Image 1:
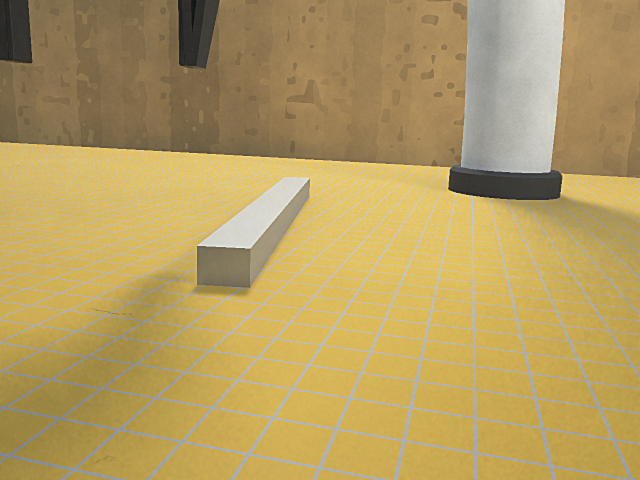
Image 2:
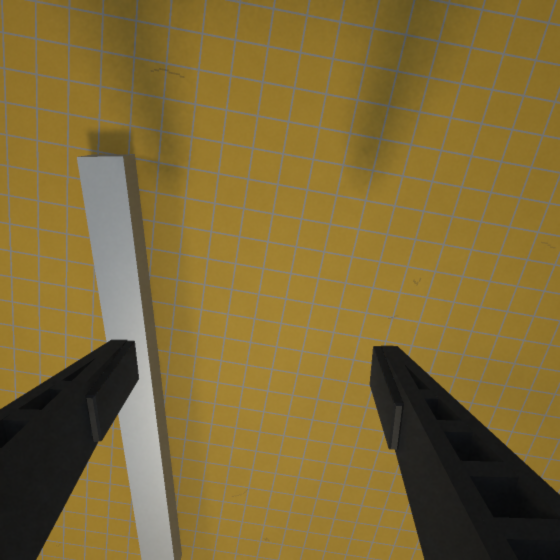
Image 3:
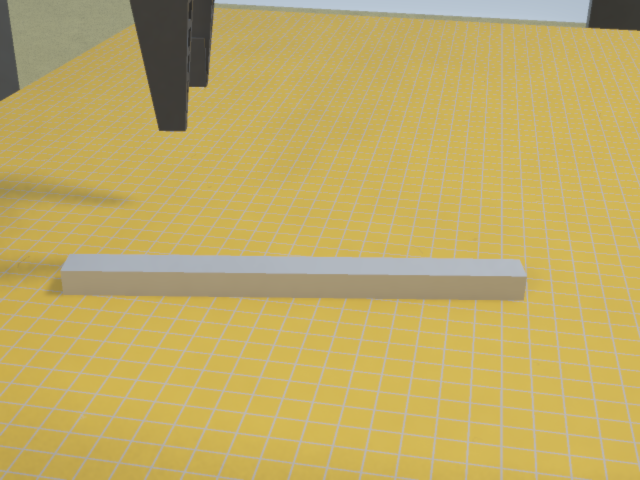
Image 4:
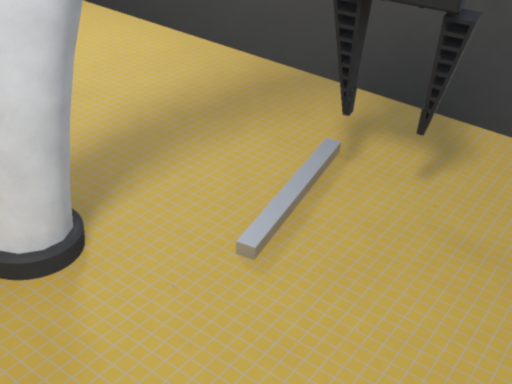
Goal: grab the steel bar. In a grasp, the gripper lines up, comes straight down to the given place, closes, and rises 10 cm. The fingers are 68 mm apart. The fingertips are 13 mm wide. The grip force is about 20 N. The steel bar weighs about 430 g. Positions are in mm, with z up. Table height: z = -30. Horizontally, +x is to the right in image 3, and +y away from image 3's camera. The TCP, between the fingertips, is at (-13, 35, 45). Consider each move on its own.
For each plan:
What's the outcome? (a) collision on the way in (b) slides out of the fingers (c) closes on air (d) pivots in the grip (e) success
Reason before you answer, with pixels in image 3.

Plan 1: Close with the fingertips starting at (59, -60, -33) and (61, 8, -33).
Open fingertips: (319, 327) and (322, 260)
Their height above the table: -3 mm
Way in: a finger hits the table at (333, 255).
Answer: a

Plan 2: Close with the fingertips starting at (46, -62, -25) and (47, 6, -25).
Open fingertips: (290, 315) and (297, 249)
Their height above the table: 5 mm
Way in: clear.
The fingers overlap it by 8 mm from their tips.
Width at the pads: 17 mm
Once gripped, the pads press on it head-on.
Weight: about 430 g
Center of mass: (294, 276), 0 mm horizontally from the middle of where it's gripped
The pads can hold that.
Answer: e

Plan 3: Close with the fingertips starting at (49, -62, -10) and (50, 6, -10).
Open fingertips: (297, 286) and (303, 223)
Their height above the table: 20 mm
Way in: clear.
Between the pads: nothing. They close 7 mm short of it.
Answer: c

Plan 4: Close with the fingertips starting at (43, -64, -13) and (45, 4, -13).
Open fingertips: (283, 293) and (293, 229)
Their height above the table: 17 mm
Way in: clear.
Between the pads: nothing. They close 4 mm short of it.
Answer: c

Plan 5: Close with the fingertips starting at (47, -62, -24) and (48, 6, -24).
Open fingertips: (293, 313) and (299, 247)
Their height above the table: 6 mm
Way in: clear.
The fingers overlap it by 7 mm from their tips.
Width at the pads: 17 mm
Once gripped, the pads press on it head-on.
Weight: about 430 g
Center of mass: (294, 276), 1 mm horizontally from the middle of where it's gripped
The pads can hold that.
Answer: e
